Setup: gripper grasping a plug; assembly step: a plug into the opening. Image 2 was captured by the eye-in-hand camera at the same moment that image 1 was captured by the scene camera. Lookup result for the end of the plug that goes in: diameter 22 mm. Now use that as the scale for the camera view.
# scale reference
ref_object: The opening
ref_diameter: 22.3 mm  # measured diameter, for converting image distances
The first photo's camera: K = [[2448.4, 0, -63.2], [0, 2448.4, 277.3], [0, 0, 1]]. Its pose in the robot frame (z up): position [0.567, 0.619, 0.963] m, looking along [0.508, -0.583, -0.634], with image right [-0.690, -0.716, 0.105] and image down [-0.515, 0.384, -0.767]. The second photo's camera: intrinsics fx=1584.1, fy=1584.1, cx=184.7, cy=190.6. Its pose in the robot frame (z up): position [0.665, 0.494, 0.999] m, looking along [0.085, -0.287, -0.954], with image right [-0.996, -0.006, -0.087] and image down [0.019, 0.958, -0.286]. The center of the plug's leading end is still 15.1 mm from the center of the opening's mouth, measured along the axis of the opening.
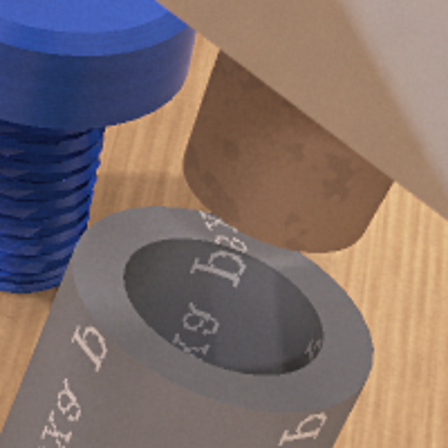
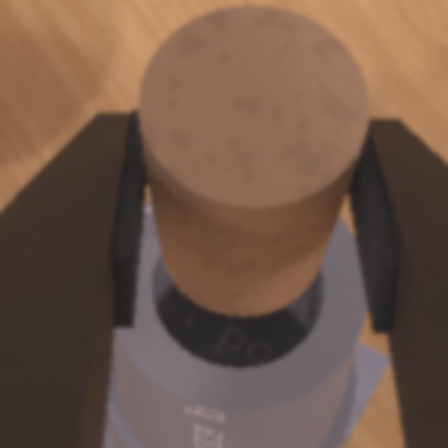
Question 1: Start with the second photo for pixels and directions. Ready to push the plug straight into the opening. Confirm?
Yes. It's lined up and straight, so push it straight in.
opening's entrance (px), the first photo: (223, 304)
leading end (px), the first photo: (274, 191)
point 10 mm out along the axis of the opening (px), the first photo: (257, 230)
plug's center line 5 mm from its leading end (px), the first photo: (292, 152)
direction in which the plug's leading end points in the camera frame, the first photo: [-0.28, 0.77, 0.58]
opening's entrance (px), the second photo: (238, 286)
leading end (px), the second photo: (241, 238)
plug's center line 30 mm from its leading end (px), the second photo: (252, 120)
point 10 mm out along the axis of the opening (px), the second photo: (240, 255)
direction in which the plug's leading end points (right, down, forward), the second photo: [0.00, 0.43, 0.90]
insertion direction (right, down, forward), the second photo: [0.00, 0.43, 0.90]
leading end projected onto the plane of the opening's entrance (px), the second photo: (237, 286)
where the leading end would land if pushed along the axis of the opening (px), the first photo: (223, 304)

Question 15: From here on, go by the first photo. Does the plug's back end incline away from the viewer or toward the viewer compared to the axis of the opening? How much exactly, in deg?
0°
